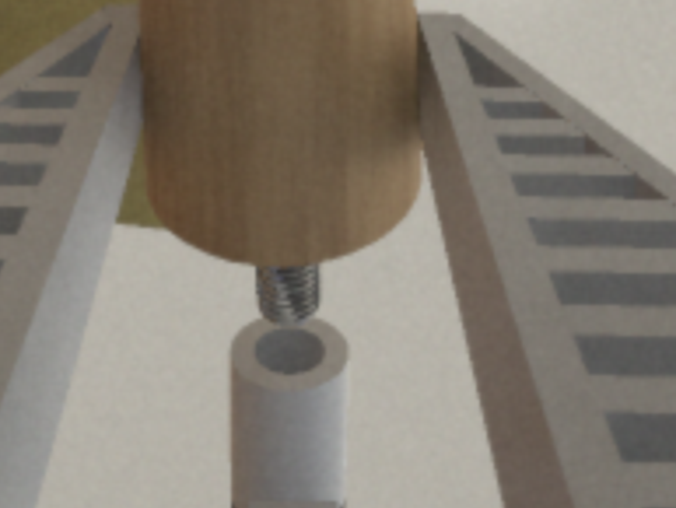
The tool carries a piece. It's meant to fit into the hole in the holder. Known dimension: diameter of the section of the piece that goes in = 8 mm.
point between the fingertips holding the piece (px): [282, 54]
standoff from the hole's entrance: 11 mm
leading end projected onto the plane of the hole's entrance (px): [288, 377]
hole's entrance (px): [289, 350]
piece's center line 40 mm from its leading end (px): [278, 26]
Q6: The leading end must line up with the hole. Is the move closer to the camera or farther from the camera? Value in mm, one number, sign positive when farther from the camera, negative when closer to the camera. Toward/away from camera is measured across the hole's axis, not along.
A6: 5
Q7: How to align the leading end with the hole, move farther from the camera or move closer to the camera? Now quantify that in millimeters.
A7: farther, 5 mm
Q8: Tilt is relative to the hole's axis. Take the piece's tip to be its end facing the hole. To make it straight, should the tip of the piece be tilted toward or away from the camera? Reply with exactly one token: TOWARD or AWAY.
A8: TOWARD
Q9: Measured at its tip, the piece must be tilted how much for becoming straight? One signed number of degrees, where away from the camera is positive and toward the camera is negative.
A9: -9°
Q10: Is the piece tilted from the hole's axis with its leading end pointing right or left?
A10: right
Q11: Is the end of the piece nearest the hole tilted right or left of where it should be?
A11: right
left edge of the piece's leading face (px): [257, 303]
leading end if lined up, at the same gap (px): [290, 277]
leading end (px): [289, 303]
